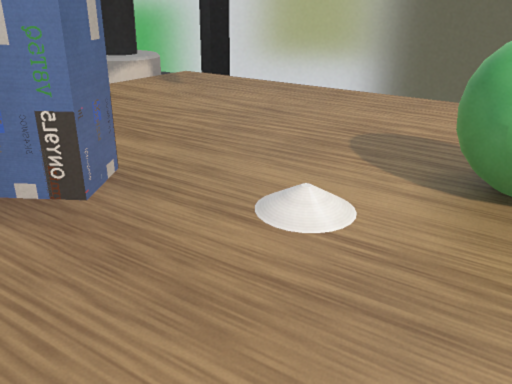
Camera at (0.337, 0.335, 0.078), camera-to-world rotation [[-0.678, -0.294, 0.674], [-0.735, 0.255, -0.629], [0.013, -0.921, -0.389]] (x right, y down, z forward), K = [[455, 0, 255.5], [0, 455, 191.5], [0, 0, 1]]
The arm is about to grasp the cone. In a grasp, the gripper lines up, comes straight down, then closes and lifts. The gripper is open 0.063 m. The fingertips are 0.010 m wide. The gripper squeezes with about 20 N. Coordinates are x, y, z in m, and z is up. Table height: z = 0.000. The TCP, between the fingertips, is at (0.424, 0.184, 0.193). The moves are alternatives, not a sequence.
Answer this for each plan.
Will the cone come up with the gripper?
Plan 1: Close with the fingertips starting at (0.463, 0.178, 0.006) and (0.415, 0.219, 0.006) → No
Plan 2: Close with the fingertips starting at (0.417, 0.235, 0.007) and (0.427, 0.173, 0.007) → No
